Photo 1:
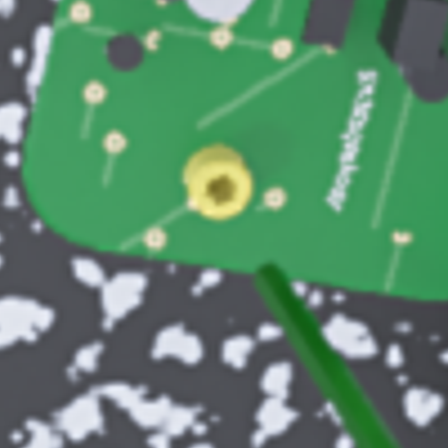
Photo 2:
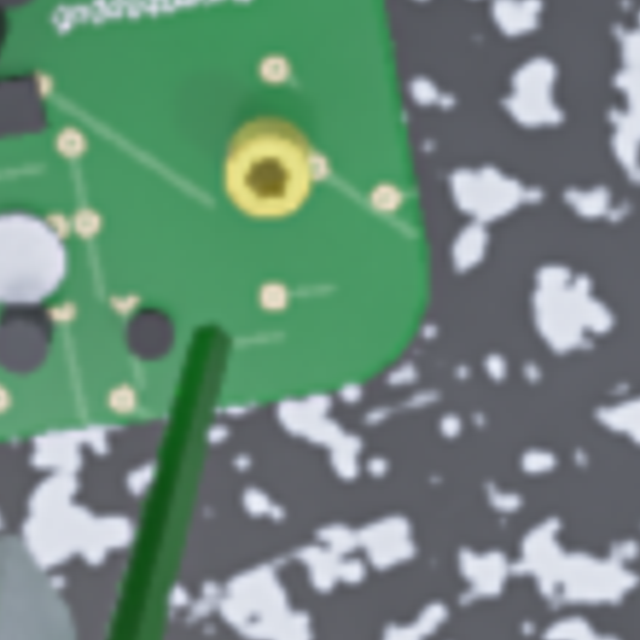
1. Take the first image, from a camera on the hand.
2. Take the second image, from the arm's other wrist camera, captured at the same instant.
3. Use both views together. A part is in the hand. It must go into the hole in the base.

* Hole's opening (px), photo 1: (221, 189)
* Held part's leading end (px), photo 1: (267, 275)
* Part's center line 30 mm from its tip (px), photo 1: (364, 425)
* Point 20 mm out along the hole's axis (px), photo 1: (247, 263)
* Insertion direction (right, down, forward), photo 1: [-0.24, -0.24, 0.94]
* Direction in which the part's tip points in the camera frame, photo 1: [-0.35, -0.26, 0.90]
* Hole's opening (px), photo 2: (267, 178)
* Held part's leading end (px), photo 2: (210, 343)
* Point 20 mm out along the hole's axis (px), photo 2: (259, 276)
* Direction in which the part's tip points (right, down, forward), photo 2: [0.09, -0.11, 0.99]
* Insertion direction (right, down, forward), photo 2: [0.06, -0.23, 0.97]
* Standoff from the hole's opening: 30.0 mm
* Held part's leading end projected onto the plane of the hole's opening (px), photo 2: (229, 187)
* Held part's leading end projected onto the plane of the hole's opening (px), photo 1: (225, 163)
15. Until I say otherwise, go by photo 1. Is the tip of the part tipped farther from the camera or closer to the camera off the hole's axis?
Closer
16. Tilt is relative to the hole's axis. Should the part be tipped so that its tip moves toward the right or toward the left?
Its tip should move toward the right.
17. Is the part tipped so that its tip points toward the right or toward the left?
Its tip points toward the left.
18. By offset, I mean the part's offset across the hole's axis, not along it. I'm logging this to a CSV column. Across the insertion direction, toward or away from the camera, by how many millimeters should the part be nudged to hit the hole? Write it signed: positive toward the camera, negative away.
-2.7
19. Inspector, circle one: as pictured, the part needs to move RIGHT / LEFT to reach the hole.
Left
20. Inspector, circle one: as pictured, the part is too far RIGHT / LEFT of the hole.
Right
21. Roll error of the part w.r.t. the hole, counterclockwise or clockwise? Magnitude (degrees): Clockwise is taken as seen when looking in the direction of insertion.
Hard to tell from this view: probably between 30° clockwise and 5° counterclockwise. I'd look again from closer, or from another side.
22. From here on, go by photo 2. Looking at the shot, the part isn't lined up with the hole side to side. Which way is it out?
Left
